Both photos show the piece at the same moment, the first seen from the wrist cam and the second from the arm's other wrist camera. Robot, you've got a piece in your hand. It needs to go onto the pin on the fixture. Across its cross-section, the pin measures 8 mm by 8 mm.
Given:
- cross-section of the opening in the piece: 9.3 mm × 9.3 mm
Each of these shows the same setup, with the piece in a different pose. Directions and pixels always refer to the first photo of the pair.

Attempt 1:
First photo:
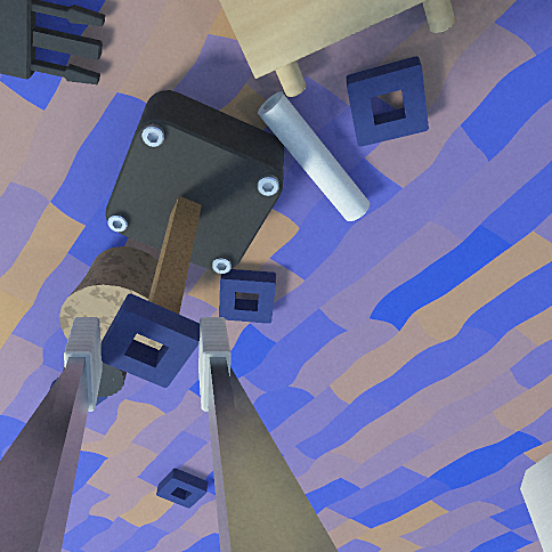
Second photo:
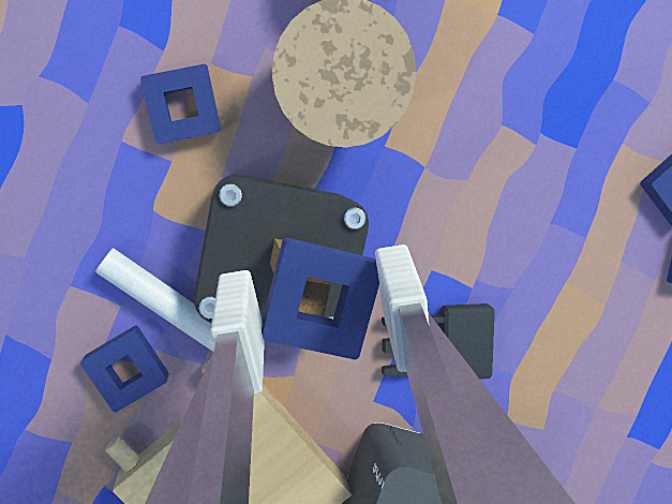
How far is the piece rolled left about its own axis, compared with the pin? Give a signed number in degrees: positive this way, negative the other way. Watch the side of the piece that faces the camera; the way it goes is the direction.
-3.0

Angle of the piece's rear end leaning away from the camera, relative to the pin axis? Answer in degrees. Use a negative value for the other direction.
0.0
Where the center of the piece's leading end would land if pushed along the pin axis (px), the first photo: [151, 330]
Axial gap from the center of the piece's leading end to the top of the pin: 1.1 mm

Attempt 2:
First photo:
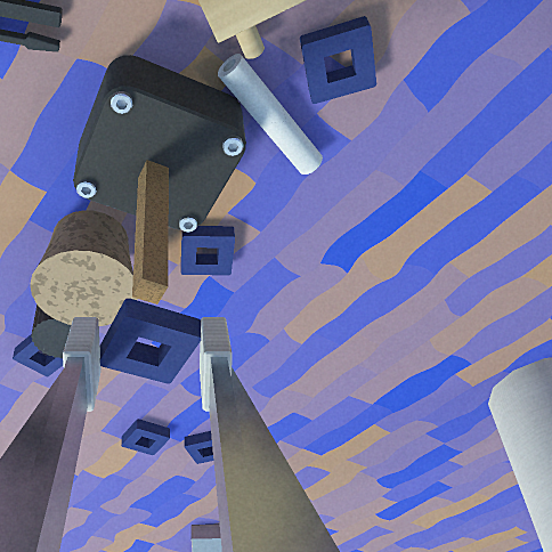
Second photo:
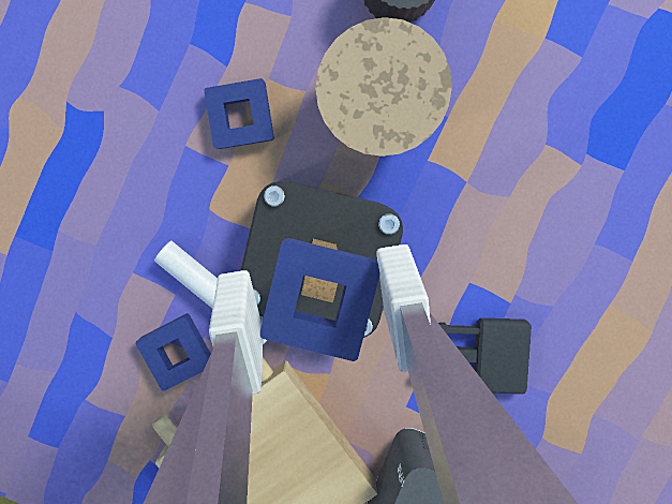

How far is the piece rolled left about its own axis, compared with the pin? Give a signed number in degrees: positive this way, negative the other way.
0.0

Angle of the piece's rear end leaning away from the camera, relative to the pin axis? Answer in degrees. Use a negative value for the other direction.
0.0
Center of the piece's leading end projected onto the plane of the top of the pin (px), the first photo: [150, 292]
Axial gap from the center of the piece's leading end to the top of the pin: 15.6 mm

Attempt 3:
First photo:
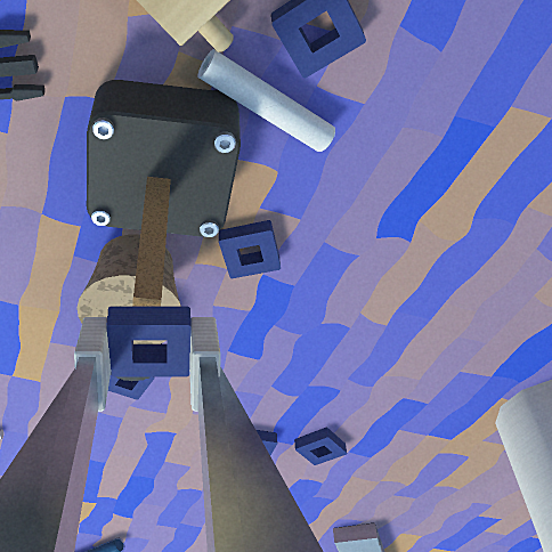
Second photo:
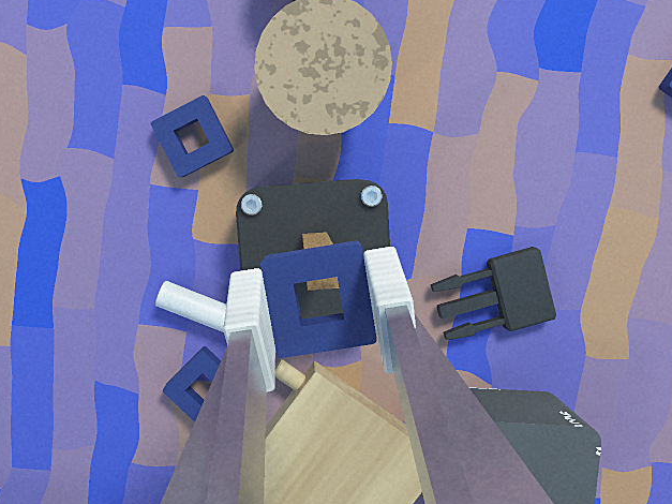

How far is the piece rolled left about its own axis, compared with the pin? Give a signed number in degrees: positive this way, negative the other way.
5.7

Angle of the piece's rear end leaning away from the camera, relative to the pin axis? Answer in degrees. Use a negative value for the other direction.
0.1
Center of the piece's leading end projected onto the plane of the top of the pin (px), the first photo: [152, 301]
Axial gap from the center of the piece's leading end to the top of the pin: 11.9 mm

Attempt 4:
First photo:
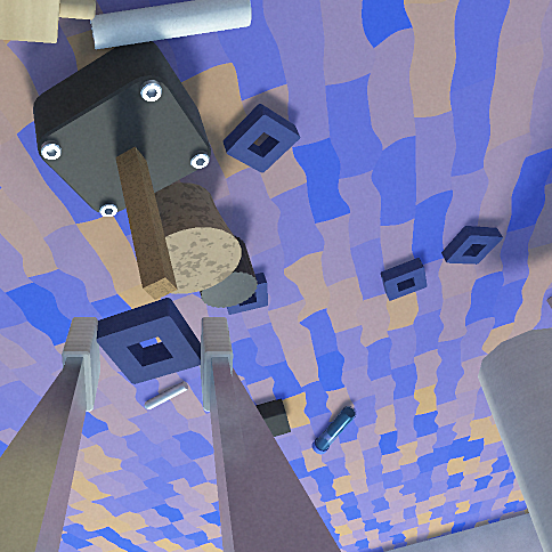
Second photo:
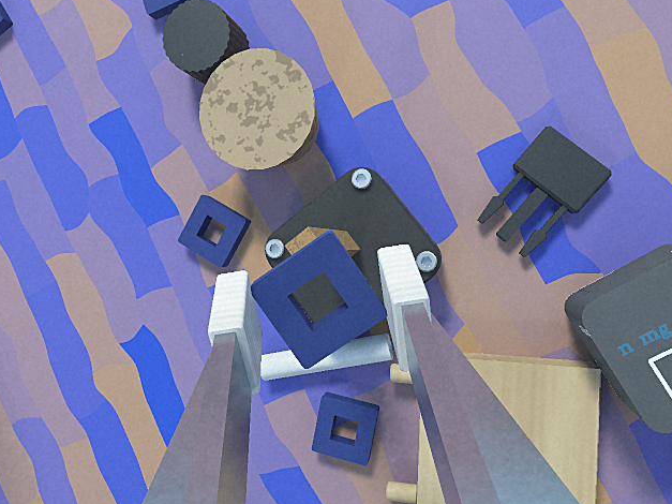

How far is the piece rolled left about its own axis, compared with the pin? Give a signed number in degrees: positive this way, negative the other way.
-3.9

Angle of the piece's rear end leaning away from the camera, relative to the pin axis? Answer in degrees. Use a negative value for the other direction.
-9.6
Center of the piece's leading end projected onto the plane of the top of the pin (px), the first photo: [137, 268]
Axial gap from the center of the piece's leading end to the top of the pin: 22.5 mm
